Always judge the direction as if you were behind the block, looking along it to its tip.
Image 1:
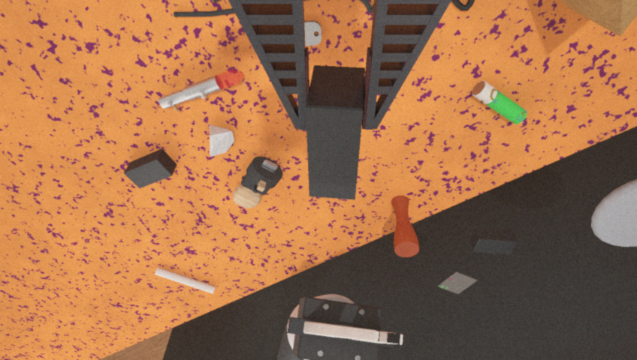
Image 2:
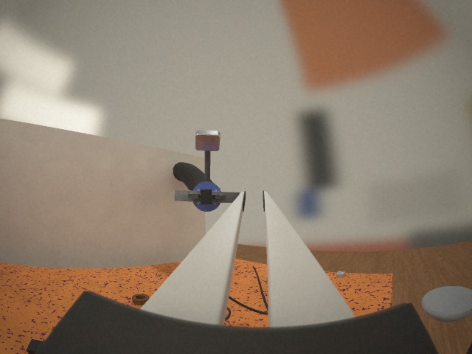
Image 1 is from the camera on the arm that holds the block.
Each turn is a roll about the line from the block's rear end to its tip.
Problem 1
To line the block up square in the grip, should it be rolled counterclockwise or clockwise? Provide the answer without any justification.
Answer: counterclockwise
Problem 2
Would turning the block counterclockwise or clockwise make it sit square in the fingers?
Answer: counterclockwise
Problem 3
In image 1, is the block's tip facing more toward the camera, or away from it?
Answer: away
